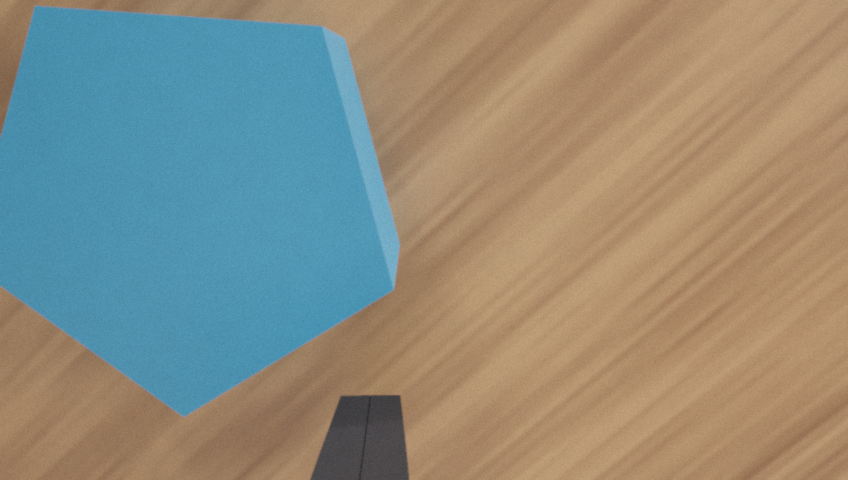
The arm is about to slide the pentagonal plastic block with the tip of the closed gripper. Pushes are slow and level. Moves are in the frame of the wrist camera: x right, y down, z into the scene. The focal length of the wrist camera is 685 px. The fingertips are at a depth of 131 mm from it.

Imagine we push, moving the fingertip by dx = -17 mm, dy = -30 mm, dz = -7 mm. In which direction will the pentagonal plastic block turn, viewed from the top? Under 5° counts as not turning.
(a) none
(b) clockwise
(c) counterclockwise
a

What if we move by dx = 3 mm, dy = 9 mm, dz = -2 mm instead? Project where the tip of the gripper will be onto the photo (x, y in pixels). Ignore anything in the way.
[385, 472]
